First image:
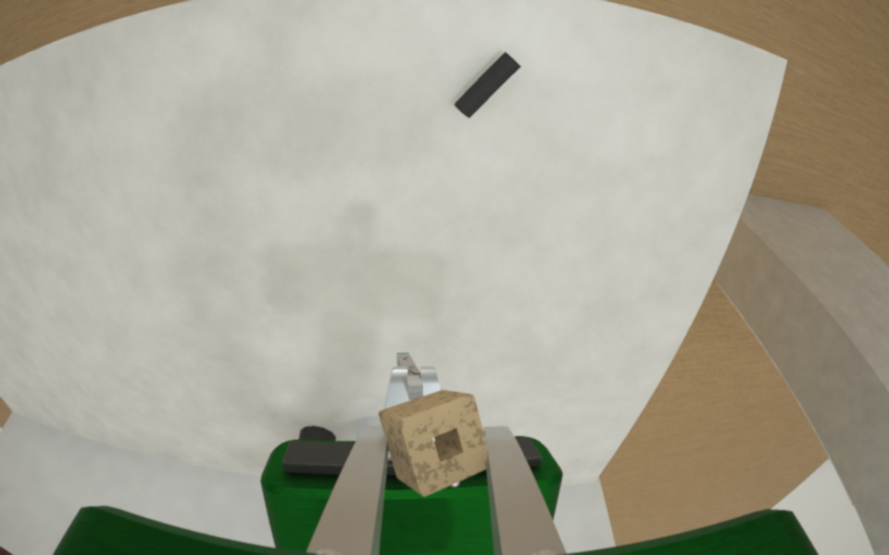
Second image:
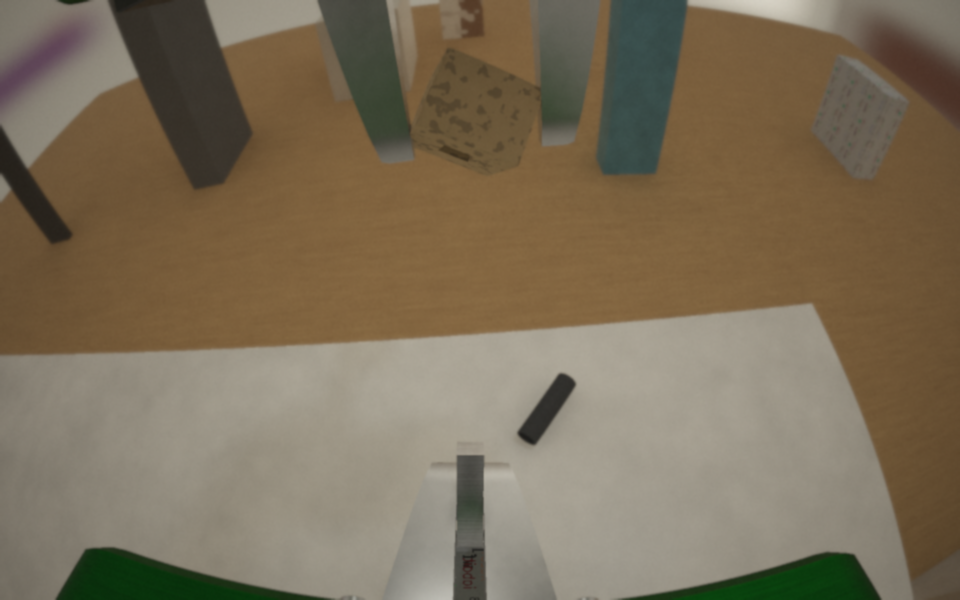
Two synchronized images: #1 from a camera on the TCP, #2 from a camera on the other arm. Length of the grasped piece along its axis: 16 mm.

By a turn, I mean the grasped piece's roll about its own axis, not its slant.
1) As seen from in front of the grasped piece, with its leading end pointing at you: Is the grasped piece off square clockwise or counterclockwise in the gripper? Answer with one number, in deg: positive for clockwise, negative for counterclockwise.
16.2
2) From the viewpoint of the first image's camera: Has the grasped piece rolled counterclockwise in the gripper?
Yes
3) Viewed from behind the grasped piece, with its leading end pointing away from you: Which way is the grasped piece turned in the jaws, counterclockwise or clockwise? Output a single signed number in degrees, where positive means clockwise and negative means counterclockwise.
-16.2
